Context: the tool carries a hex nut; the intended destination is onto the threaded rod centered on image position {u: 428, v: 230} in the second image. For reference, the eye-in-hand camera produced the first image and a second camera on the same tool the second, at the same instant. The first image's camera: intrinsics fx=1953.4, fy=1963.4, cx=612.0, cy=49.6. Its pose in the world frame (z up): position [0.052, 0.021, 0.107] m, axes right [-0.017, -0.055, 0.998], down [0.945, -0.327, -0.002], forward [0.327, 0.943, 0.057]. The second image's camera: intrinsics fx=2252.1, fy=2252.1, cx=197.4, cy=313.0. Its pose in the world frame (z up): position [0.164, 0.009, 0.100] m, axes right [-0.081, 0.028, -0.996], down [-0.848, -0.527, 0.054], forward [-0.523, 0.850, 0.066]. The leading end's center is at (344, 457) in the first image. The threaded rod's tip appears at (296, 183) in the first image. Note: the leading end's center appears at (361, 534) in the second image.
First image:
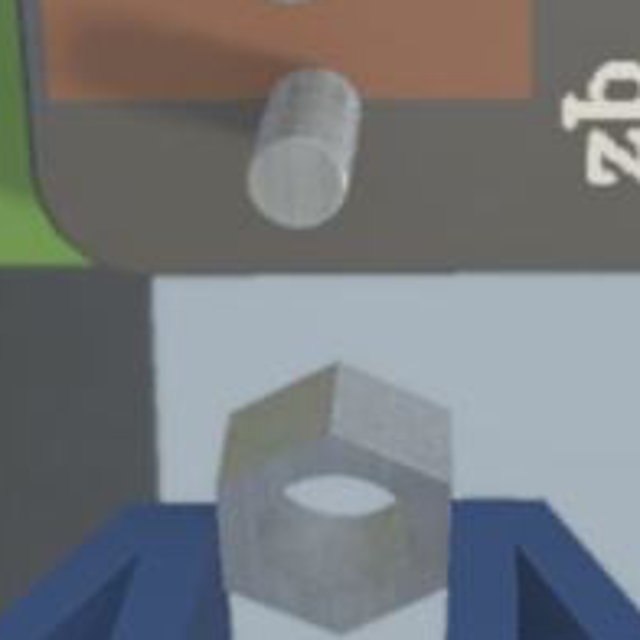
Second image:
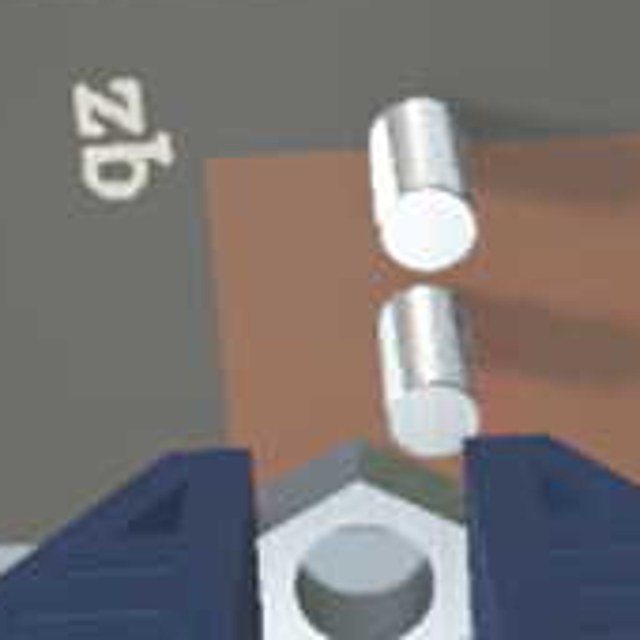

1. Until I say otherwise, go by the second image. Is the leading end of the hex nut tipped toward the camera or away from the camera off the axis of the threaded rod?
away

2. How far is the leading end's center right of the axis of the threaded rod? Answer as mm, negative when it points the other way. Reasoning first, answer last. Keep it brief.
Leading end at (361, 534), threaded rod at (428, 230)
Gap along the axis ≈ 30.0 mm
Pushed straight on, it lands at (344, 229)
Its miss has a component of 83.4 px left
Scale that way ≈ 16.73 px/mm
Offset = 83.4 / 16.73 = 5.0 mm
So: -5.0

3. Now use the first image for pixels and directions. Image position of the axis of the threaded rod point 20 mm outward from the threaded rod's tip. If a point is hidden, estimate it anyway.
(256, 344)

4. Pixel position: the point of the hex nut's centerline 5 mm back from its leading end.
(335, 536)

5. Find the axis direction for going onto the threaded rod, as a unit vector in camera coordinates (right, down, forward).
[-0.05, -0.33, 0.94]

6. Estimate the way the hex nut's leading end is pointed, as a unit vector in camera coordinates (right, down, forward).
[-0.05, -0.47, 0.88]

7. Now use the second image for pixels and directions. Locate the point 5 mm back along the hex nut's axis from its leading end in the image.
(364, 585)

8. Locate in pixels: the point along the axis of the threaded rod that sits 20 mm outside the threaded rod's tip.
(450, 419)

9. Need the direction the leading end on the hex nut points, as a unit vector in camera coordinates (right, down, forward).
[0.04, -0.39, 0.92]

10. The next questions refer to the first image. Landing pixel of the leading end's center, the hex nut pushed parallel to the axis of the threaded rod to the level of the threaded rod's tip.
(382, 188)

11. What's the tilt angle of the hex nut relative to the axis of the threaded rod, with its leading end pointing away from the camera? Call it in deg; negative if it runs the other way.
-9

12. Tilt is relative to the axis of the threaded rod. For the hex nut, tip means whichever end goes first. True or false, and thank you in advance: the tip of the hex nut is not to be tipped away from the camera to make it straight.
False
